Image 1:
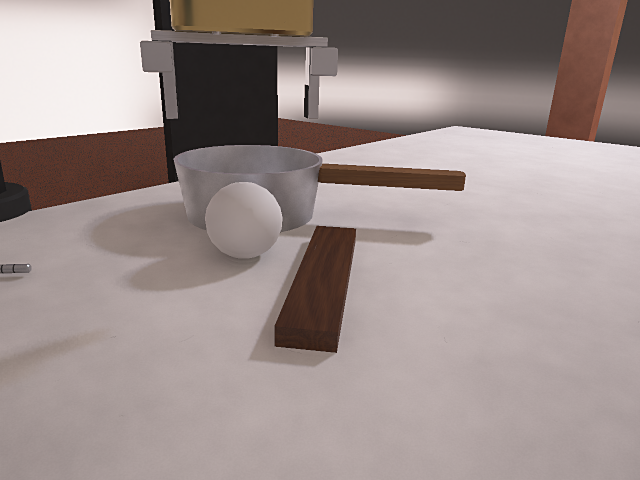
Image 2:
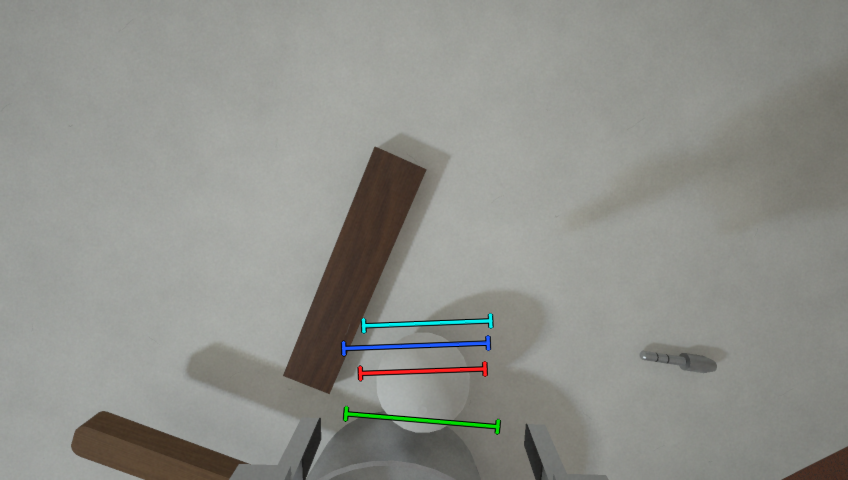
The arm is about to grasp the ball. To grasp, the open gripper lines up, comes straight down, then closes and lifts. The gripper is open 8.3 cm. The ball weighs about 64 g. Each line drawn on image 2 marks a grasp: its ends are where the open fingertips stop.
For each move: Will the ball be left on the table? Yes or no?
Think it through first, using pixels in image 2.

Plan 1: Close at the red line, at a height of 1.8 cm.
Open fingertips: (360, 373) and (484, 368)
Way in: clear.
The fingers overlap it by 4.1 cm from their tips.
Width at the pads: 5.8 cm
Once gripped, the pads press on it head-on.
Weight: about 64 g
Center of mass: (423, 380), 0.0 cm horizontally from the middle of where it's gripped
The pads can hold that.
Answer: No
